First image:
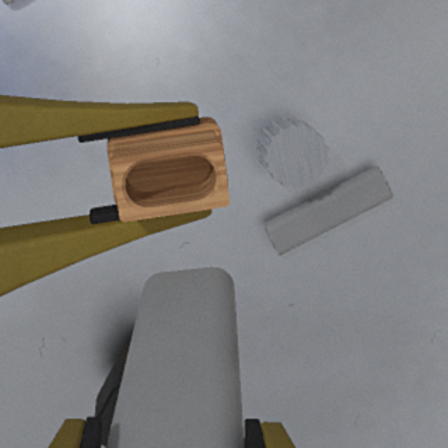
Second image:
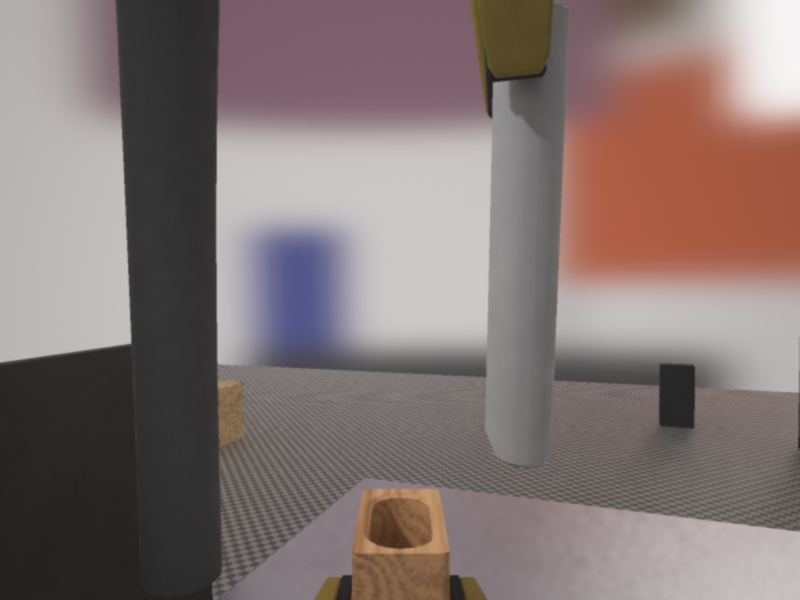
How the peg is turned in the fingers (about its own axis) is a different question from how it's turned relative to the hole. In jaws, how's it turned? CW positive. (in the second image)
-8°

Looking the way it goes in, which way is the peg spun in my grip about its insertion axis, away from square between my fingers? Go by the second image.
Counterclockwise

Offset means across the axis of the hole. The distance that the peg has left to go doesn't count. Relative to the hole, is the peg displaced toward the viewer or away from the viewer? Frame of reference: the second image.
Away from the viewer

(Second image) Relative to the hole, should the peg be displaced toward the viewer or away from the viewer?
Toward the viewer

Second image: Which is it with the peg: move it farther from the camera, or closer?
Move it closer to the camera, 2.3 mm.

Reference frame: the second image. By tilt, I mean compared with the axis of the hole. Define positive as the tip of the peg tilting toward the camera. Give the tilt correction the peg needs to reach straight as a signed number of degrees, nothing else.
6

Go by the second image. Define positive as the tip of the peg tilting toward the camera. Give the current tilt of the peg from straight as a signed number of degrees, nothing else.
-6

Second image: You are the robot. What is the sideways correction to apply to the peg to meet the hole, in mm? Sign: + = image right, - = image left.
-18.0 mm

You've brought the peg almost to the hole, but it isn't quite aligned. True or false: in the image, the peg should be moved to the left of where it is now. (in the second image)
True
